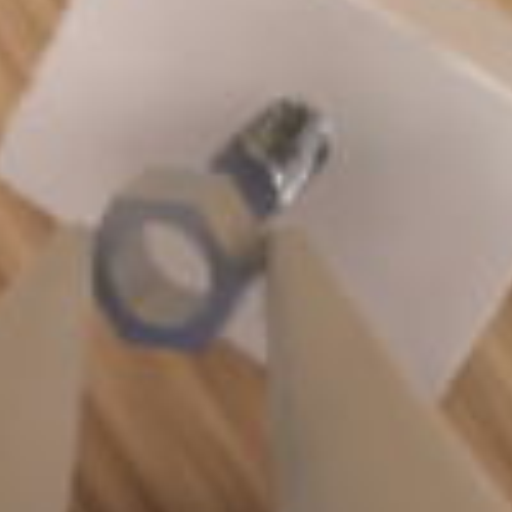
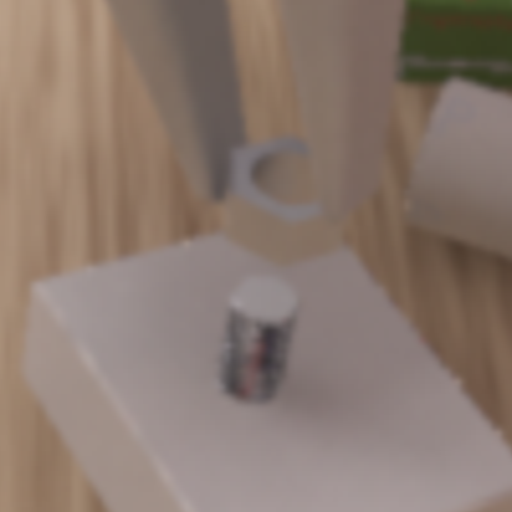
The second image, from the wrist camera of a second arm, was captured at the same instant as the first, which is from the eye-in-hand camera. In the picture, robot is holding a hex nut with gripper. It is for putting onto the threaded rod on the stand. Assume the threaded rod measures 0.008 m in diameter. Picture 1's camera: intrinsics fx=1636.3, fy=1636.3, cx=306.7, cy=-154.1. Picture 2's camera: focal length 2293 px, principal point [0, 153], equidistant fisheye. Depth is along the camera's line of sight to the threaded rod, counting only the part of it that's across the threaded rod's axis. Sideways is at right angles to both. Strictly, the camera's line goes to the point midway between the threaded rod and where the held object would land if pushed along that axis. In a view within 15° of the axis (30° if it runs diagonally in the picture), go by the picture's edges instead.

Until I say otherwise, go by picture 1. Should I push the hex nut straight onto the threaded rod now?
Yes. It's lined up and straight, so guide it straight on.
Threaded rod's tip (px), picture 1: [242, 189]
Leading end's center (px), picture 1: [193, 240]
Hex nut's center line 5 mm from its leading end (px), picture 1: [168, 265]
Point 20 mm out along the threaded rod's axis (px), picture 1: [148, 284]
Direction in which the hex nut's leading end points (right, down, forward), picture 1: [0.34, -0.18, 0.92]
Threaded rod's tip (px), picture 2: [265, 297]
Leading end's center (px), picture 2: [281, 224]
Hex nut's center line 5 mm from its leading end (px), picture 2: [288, 190]
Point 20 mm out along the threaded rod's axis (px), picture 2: [293, 164]
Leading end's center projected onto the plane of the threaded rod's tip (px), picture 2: [266, 296]
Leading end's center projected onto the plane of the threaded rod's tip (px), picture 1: [242, 191]
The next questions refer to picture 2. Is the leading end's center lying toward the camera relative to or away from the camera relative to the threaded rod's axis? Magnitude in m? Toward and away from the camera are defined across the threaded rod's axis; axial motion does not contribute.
Away, 0.0002 m
